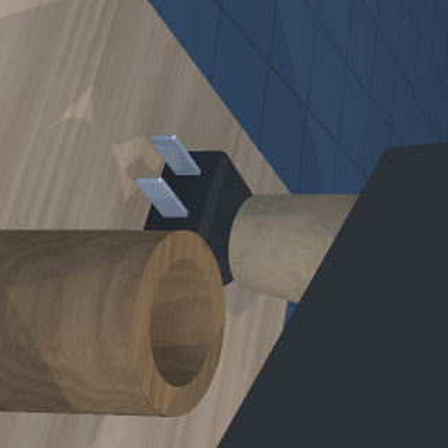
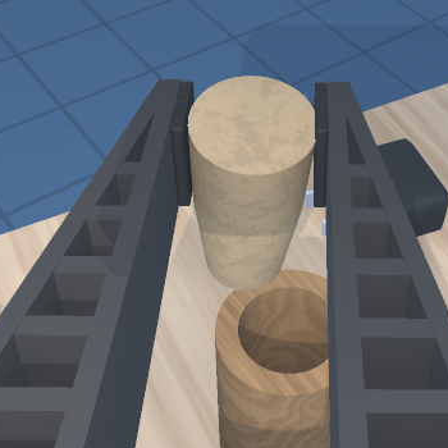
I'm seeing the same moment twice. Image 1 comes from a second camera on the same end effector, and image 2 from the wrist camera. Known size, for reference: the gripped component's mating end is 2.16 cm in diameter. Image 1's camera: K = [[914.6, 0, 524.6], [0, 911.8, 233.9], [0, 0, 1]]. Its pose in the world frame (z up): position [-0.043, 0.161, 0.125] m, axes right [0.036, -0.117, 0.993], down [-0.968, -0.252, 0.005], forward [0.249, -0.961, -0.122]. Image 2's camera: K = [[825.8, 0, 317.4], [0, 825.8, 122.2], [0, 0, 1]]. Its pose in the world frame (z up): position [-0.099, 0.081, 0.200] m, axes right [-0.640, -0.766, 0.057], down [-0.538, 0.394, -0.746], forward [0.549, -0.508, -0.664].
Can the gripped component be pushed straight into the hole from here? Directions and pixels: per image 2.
No. Tilt the gripped component's tail end 2° to the left and 8° further from the camera, pivoting on its tip. Shift the gripped component 10.0 mm to the right and 10.1 mm nearer to the camera. Then guide it straight in.
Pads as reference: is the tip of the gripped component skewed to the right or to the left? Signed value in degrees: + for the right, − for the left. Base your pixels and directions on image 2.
-5
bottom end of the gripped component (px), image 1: (254, 241)
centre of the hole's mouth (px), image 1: (183, 322)
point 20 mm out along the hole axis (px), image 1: (294, 324)
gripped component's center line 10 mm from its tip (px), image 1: (307, 248)
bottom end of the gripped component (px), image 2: (244, 256)
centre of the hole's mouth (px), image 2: (289, 328)
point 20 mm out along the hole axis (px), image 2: (292, 270)
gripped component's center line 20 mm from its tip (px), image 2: (248, 203)
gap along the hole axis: 11.8 mm
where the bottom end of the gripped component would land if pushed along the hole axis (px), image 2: (244, 289)
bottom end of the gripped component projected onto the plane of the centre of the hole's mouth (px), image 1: (189, 241)
